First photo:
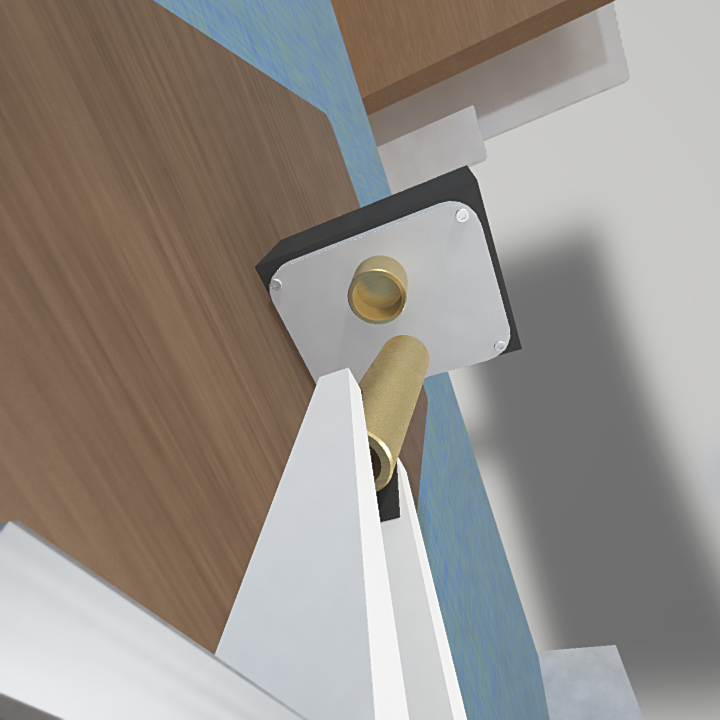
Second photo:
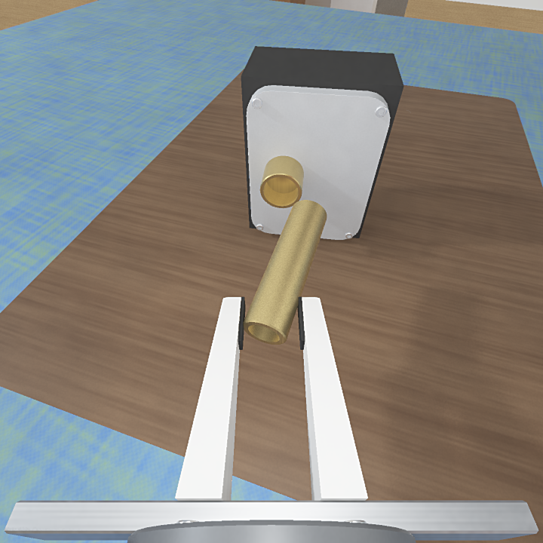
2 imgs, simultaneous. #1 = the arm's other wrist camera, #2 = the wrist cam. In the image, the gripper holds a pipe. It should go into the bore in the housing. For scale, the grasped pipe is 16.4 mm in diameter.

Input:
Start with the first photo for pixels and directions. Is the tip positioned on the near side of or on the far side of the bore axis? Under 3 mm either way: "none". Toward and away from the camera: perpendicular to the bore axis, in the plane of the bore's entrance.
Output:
far side

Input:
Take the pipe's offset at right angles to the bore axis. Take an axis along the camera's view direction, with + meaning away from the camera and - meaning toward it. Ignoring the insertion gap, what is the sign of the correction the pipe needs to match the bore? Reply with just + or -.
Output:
-

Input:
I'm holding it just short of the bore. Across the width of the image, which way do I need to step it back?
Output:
To the left.

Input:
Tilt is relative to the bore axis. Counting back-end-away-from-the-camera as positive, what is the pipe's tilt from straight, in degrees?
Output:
-8 degrees

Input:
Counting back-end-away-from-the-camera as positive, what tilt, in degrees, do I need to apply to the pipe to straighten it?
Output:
8 degrees

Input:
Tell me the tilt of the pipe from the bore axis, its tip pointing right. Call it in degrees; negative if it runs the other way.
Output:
9

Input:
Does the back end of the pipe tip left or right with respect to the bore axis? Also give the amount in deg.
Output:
left, 9°
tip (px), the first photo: (404, 358)
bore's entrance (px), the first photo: (376, 298)
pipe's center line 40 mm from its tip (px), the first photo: (377, 414)
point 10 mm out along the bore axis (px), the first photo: (374, 309)
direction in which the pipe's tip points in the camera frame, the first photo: [0.26, -0.35, 0.90]
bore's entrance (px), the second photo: (280, 192)
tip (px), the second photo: (309, 214)
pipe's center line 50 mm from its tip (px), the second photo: (274, 306)
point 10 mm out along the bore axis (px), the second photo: (278, 204)
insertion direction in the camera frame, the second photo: [0.13, -0.76, 0.64]
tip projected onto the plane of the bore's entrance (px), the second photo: (311, 184)
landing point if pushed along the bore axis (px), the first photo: (406, 328)

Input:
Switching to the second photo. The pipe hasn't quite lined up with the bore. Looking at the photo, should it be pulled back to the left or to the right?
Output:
It should be pulled back to the left.

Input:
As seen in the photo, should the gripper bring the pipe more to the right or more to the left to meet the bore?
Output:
It should bring it more to the left.

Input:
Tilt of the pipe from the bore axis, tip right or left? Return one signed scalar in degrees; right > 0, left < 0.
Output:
11

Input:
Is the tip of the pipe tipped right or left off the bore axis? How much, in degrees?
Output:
right, 11°
